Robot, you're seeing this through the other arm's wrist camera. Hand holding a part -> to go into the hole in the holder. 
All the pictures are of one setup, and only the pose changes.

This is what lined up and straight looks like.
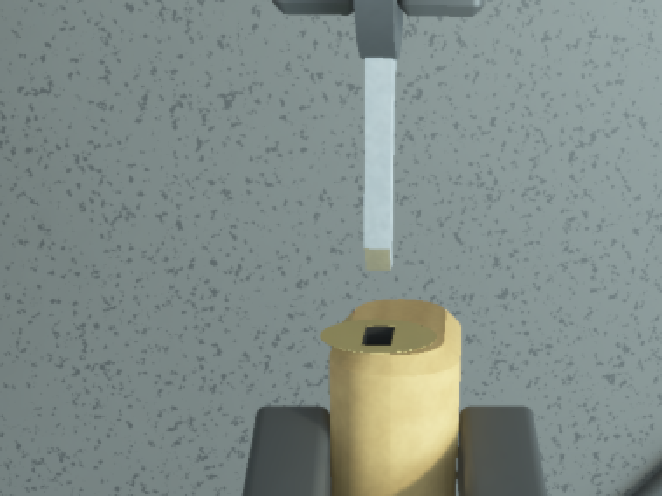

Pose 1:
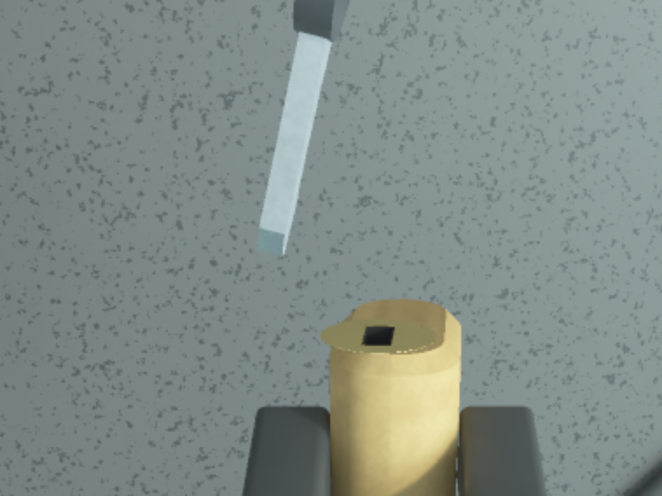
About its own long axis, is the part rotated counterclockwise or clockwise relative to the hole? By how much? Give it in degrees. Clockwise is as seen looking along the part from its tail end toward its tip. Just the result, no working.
counterclockwise, 1 degree
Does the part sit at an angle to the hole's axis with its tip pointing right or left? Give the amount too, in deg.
left, 13 degrees
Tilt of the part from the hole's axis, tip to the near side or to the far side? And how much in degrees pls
far side, 2 degrees
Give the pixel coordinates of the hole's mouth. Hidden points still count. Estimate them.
[378, 335]

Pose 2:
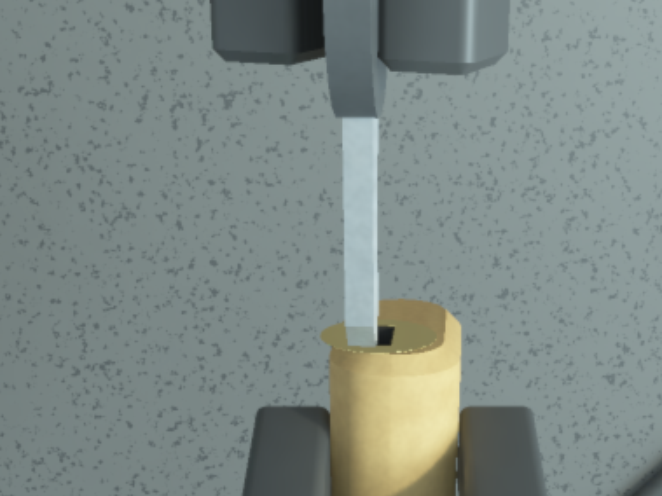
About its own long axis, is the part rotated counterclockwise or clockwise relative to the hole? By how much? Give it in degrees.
0 degrees
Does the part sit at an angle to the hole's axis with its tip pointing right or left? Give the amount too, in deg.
right, 1 degree
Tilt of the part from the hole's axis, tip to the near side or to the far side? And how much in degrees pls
far side, 5 degrees
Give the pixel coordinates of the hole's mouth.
[378, 335]

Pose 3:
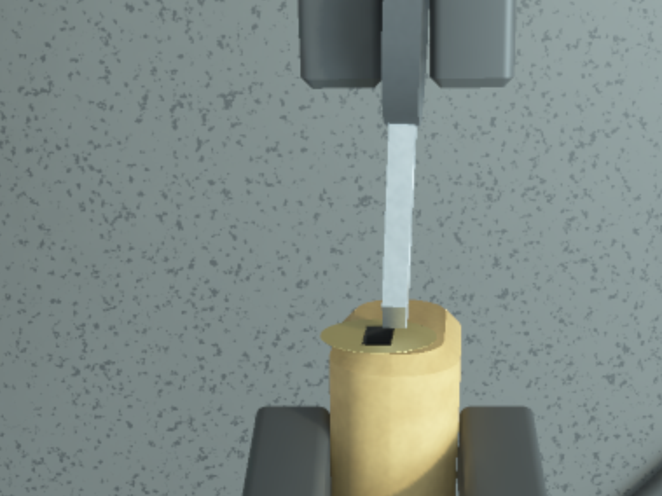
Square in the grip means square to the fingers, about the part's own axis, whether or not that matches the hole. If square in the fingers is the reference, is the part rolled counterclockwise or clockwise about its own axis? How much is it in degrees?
0 degrees
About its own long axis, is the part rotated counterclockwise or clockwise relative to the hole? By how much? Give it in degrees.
0 degrees
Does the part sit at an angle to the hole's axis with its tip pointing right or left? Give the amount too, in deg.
left, 2 degrees
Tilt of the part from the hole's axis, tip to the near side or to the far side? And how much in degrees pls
near side, 2 degrees
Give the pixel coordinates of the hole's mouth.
[378, 335]

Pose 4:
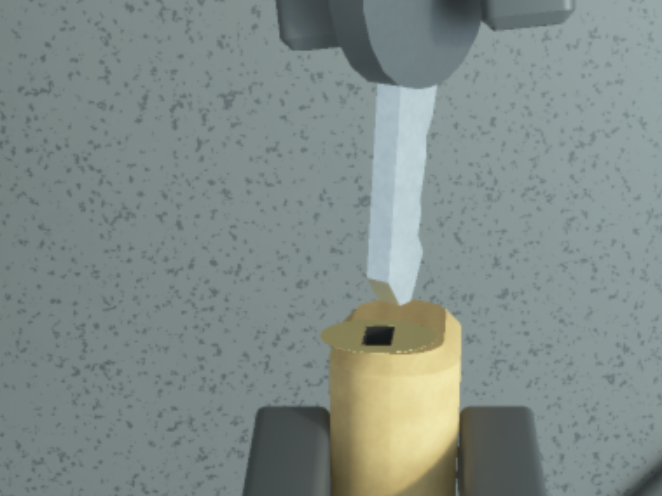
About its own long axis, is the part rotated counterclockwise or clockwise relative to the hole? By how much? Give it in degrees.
clockwise, 29 degrees
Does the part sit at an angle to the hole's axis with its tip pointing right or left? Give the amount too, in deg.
left, 3 degrees
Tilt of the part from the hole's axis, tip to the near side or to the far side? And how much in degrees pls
far side, 2 degrees
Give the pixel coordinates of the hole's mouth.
[378, 335]

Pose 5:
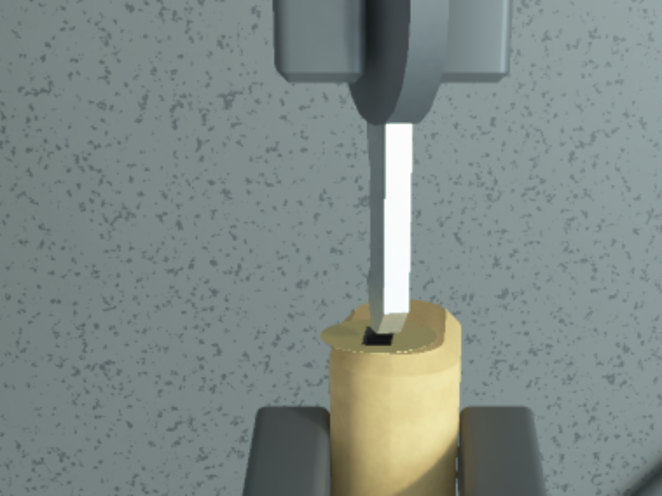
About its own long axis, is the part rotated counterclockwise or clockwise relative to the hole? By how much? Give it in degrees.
counterclockwise, 21 degrees
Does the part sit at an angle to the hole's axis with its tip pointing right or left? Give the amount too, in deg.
0 degrees
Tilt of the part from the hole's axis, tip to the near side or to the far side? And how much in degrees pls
0 degrees
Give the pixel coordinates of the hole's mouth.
[378, 335]

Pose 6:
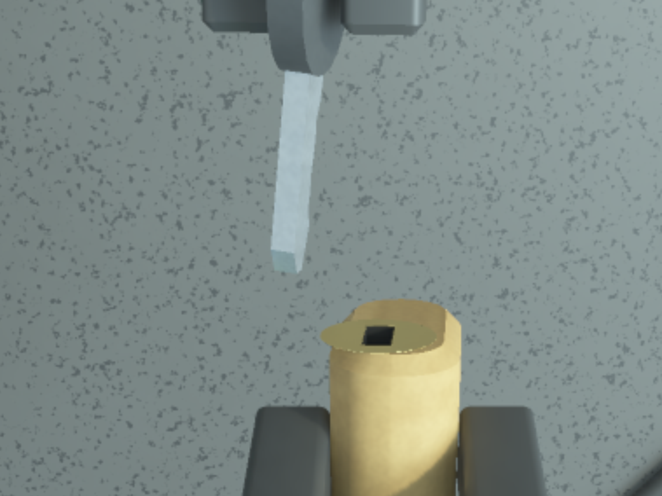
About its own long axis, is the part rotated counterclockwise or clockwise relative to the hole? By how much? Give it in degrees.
clockwise, 6 degrees
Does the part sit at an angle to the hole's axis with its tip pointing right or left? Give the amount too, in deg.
left, 6 degrees
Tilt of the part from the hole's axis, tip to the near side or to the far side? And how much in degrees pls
far side, 1 degree
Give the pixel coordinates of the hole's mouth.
[378, 335]

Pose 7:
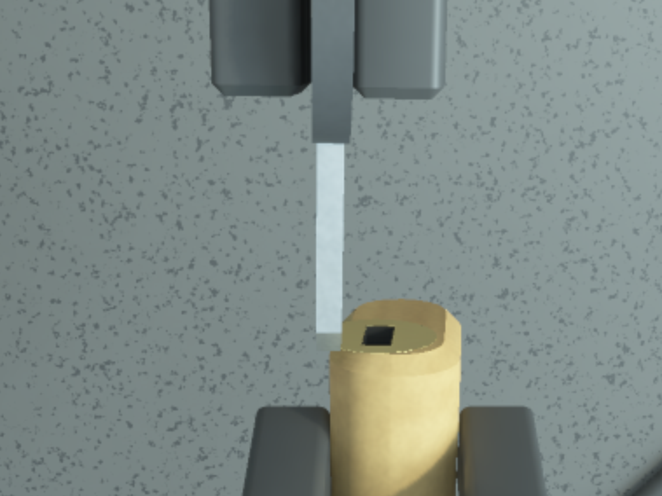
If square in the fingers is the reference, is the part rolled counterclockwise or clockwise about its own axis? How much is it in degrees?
counterclockwise, 7 degrees
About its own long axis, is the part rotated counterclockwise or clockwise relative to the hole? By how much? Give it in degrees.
counterclockwise, 7 degrees
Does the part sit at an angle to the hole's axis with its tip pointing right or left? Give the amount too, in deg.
left, 1 degree
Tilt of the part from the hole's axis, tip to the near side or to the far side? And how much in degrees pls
far side, 2 degrees
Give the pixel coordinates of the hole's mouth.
[378, 335]
